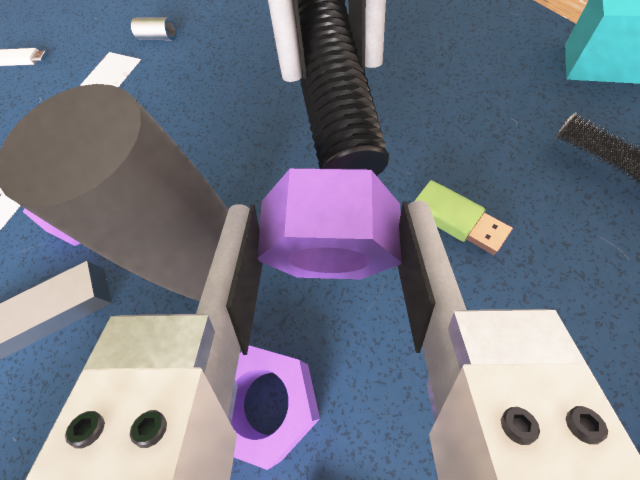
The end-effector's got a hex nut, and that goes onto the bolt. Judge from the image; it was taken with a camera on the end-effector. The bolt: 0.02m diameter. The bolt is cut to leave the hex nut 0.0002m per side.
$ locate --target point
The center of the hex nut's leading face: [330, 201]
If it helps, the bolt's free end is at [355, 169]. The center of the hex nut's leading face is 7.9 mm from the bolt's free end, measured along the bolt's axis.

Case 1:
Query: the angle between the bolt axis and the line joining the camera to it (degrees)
61.7°
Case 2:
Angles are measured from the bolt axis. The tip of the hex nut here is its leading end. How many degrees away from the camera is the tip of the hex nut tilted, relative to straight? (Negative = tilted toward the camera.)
4.5°
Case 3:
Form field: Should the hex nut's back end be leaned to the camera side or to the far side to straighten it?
The back end should be leaned 4.5° to the far side.
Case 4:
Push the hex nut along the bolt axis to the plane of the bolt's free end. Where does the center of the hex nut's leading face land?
[324, 175]
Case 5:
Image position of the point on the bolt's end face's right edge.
[387, 161]
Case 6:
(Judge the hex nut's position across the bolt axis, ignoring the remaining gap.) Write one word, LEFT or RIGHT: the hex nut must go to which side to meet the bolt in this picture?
RIGHT
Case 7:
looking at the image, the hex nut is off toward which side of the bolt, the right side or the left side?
the left side
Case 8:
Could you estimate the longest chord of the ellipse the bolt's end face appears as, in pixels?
66 px
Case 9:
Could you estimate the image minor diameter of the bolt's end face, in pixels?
32 px
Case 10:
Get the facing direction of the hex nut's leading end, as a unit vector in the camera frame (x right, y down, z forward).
[0.04, -0.93, 0.37]
